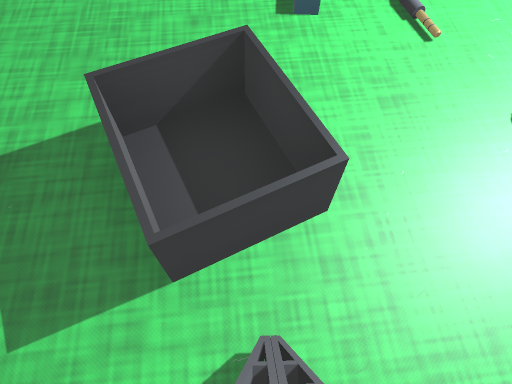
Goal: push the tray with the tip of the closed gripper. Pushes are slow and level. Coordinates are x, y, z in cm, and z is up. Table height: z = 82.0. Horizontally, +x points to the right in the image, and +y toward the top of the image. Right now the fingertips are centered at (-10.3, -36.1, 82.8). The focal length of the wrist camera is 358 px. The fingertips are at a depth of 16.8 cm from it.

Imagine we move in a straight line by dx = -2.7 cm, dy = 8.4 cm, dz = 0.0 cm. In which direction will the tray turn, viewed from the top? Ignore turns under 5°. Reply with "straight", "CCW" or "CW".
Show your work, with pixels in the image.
The push goes from (270, 343) to (220, 188).
In the image, it goes mostly up.
The center of mass is at (213, 152). Projected to the push's height, it's at (215, 164).
The push's line passes through the center of mass.
Pushing up, through the center of mass, slides it with almost no turn.
Answer: straight
